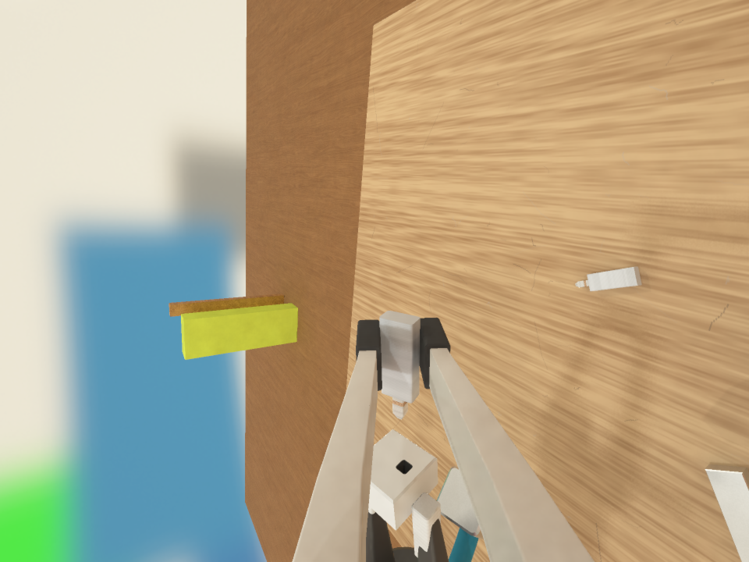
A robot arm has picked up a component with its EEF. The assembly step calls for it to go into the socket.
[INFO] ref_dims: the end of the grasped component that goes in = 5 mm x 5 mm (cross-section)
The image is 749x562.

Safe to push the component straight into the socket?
Not yet. Swing the component's rear end 3.1° to the left and 3.3° nearer to the camera, pivoting on its tip. Roll it 14.2° clockwise, as seen from its rear end. Shift the component 1 mm nearer to the camera. Then guide it straight in.
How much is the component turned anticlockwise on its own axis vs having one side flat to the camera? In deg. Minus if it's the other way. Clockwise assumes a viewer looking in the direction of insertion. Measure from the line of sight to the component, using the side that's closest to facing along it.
-27.8
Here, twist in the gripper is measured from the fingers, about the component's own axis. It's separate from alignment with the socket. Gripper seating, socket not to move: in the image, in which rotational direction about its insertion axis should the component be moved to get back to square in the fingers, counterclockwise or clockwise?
Counterclockwise
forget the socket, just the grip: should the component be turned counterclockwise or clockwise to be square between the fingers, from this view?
counterclockwise
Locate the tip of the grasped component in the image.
(400, 417)
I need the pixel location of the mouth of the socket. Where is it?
(404, 466)
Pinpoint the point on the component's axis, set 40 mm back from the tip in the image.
(399, 327)
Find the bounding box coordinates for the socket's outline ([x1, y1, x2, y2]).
[395, 459, 413, 474]
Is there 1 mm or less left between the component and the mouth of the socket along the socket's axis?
No
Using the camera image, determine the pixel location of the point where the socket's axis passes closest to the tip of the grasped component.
(400, 419)
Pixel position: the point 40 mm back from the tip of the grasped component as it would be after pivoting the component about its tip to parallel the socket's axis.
(393, 330)
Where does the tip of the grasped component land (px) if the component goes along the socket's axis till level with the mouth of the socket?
(404, 464)
